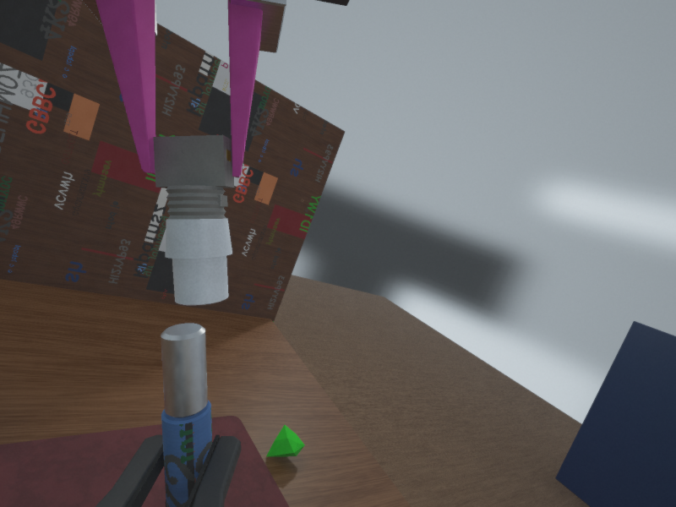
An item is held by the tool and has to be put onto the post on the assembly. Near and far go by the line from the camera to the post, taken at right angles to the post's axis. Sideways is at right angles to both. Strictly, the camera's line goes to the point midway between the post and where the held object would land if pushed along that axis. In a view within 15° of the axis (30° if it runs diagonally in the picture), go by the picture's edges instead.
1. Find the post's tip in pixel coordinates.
(183, 329)

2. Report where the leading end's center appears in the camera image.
(202, 298)

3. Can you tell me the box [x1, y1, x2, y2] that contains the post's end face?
[164, 323, 201, 335]

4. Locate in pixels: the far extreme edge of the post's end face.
(183, 323)

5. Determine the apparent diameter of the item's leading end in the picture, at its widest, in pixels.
53

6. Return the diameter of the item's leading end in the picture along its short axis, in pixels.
11

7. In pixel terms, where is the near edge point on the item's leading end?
(203, 304)

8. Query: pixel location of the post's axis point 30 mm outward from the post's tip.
(179, 225)

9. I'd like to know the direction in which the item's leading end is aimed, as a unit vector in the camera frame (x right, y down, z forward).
[0.01, 0.99, 0.12]

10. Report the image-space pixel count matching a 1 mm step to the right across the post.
3.8

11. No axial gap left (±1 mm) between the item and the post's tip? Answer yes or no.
yes

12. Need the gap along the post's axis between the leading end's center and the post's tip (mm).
1

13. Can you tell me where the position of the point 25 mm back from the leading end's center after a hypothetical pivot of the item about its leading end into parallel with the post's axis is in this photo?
(200, 232)

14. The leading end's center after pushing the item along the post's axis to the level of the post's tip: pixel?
(202, 300)

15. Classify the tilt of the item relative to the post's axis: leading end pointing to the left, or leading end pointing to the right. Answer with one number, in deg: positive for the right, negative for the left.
1

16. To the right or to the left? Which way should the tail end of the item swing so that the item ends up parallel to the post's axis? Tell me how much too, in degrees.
1° right

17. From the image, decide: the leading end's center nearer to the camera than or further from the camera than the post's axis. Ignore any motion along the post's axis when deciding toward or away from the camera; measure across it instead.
further

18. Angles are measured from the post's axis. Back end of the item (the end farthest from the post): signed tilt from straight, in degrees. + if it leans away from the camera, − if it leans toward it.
2°
